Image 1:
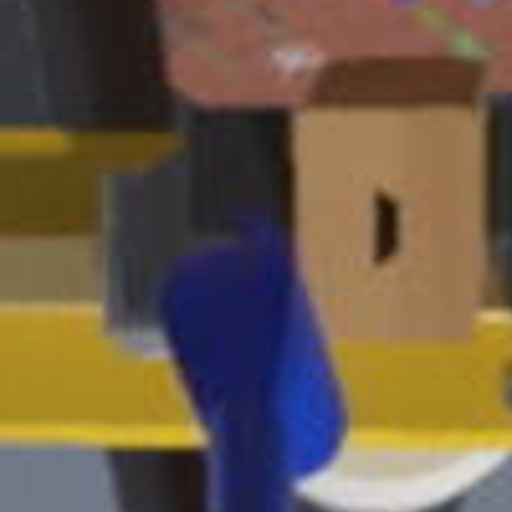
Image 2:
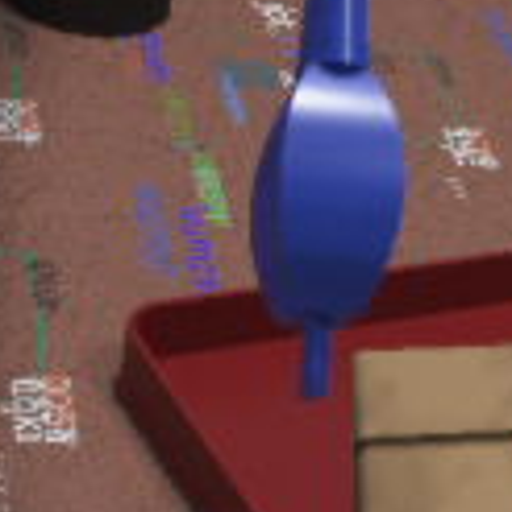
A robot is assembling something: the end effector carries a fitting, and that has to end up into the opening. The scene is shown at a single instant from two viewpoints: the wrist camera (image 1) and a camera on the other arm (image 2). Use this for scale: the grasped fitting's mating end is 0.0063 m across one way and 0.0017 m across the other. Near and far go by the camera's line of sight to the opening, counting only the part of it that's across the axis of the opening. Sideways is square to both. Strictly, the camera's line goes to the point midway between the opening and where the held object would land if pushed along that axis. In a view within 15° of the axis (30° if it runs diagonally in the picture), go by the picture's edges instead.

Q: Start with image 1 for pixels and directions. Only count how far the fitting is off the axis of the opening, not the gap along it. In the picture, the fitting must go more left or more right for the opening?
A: More right

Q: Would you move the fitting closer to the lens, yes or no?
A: Yes

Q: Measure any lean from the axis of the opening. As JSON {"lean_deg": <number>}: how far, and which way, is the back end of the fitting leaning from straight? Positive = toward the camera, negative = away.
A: {"lean_deg": -16}

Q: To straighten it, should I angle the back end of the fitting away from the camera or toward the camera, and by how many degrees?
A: Toward the camera, 16 degrees

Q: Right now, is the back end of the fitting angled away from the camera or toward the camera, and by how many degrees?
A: Away from the camera, 16 degrees

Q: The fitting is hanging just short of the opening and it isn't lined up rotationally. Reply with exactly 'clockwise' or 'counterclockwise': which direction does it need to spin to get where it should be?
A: clockwise

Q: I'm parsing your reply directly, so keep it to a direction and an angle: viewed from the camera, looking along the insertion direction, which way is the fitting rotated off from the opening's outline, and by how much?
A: counterclockwise 13°

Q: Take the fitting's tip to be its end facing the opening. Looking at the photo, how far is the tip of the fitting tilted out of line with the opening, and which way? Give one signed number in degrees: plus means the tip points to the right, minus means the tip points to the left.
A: -13°

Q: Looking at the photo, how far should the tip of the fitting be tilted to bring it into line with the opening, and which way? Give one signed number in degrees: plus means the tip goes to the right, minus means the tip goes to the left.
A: 13°
